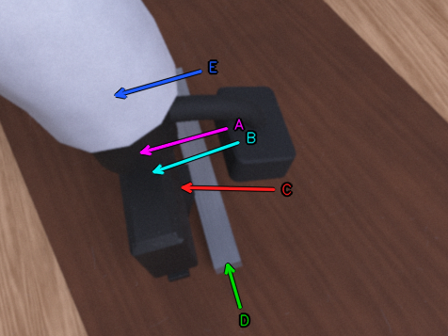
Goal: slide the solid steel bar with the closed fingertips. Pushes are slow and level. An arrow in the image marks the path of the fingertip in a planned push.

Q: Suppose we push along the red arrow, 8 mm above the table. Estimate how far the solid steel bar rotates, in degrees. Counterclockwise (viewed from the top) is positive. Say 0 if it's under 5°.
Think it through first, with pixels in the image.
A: The push goes from [273, 189] to [183, 187].
In the image, it goes mostly left.
The center of mass is at [197, 159].
The push's line passes below the center of mass.
Pushing left, below the center of mass, turns it clockwise.
Answer: -19
